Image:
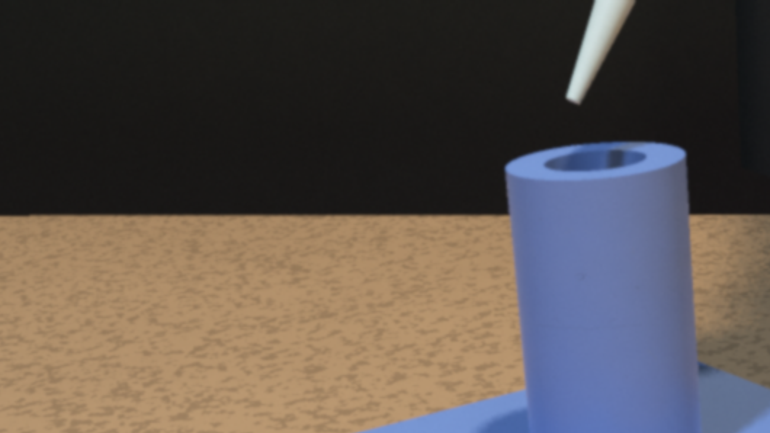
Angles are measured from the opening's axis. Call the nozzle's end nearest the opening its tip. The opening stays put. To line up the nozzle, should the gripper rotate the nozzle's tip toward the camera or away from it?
Rotate the tip 19° away from the camera.
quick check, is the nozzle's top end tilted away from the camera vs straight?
yes
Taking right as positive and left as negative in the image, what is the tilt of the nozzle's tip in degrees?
-27°
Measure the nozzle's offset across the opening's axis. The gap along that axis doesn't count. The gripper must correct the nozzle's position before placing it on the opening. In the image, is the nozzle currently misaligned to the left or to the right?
To the left
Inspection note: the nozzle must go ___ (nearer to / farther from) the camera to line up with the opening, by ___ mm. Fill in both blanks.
Farther from, 2 mm
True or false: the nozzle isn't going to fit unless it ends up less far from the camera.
False
